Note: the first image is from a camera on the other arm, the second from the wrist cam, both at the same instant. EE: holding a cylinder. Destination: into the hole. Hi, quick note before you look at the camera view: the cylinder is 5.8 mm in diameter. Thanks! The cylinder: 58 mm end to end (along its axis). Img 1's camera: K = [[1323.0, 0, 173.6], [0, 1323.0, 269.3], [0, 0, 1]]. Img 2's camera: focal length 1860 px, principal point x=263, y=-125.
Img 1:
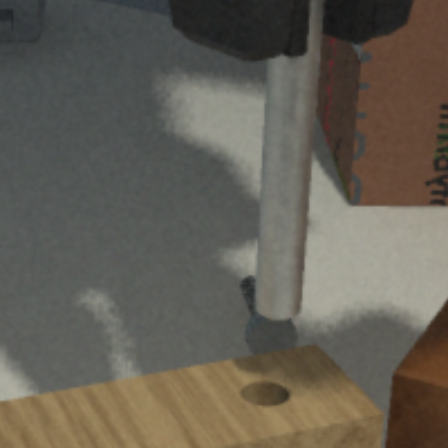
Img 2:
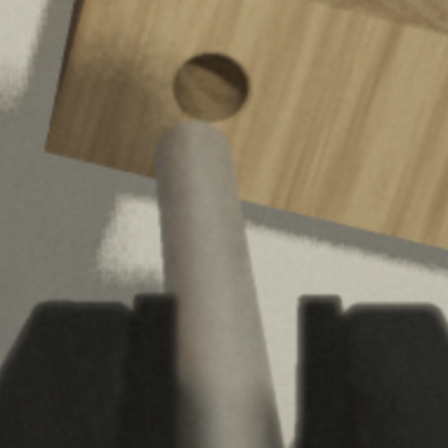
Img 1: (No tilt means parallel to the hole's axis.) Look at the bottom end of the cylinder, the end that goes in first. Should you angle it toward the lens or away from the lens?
toward

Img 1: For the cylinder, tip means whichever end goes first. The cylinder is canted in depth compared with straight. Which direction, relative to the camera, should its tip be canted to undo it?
Toward the camera

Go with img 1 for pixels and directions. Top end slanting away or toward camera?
toward

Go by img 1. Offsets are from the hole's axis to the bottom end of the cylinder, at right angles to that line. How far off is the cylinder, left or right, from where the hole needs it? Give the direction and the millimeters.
1.0 mm right

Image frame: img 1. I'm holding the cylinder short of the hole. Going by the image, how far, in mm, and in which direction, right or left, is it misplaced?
1.0 mm, right

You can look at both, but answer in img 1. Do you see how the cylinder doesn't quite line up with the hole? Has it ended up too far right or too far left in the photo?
It's ended up too far right.

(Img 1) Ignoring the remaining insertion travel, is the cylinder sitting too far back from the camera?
Yes.

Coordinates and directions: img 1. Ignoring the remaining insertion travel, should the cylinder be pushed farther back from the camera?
No.
